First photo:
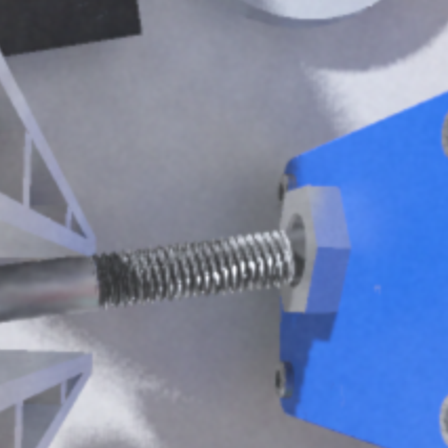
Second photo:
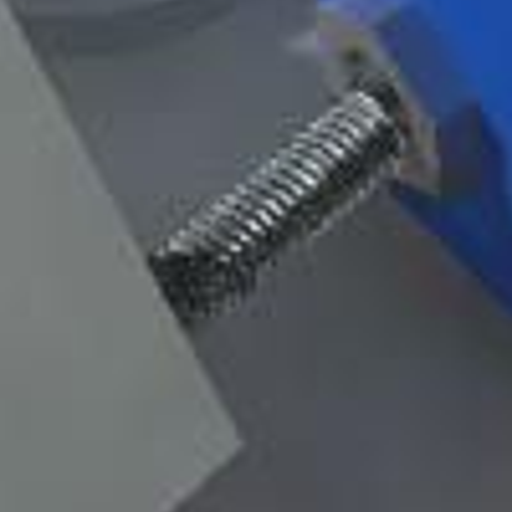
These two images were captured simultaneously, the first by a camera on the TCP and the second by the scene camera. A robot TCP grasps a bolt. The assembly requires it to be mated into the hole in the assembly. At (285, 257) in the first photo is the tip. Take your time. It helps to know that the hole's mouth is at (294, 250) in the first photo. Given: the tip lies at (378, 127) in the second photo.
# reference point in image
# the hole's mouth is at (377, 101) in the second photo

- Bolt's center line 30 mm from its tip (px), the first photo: (72, 284)
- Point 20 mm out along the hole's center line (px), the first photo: (151, 245)
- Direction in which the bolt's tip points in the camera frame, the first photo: [0.98, -0.12, 0.14]
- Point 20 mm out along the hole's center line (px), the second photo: (182, 220)
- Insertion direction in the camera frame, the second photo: [0.78, -0.45, 0.42]
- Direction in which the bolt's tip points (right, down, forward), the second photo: [0.68, -0.53, 0.51]
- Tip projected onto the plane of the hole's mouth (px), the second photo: (385, 123)
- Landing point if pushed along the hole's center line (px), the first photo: (290, 258)
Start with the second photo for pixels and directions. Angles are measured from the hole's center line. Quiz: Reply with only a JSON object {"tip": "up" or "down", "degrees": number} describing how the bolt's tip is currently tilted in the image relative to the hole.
{"tip": "up", "degrees": 7}
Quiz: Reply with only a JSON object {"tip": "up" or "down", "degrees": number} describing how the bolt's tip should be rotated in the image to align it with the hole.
{"tip": "down", "degrees": 7}
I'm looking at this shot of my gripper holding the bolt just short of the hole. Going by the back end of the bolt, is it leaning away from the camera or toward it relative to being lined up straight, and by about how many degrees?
Toward the camera, 6°
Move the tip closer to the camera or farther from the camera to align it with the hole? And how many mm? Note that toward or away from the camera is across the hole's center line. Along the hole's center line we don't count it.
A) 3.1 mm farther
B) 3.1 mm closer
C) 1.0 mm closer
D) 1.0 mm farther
C
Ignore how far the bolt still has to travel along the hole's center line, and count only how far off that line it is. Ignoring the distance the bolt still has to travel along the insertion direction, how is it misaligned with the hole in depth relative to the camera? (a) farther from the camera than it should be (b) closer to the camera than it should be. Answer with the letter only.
a
